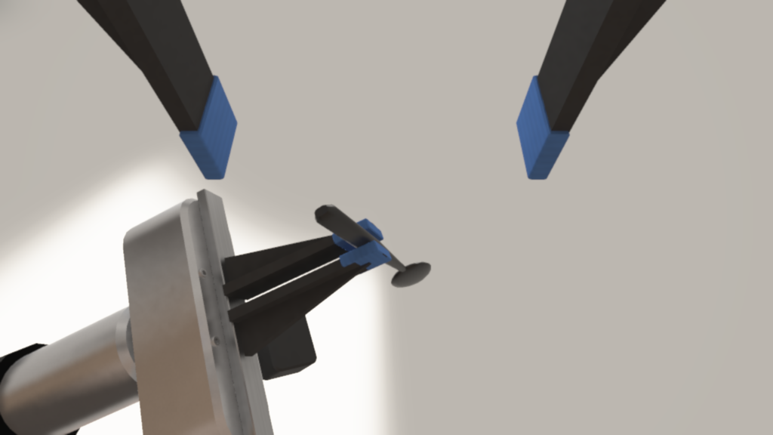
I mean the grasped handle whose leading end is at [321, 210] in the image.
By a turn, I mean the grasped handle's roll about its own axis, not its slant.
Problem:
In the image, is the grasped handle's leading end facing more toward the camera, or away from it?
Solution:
toward
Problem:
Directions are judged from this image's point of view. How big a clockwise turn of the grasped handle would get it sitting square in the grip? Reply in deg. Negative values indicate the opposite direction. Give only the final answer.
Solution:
7
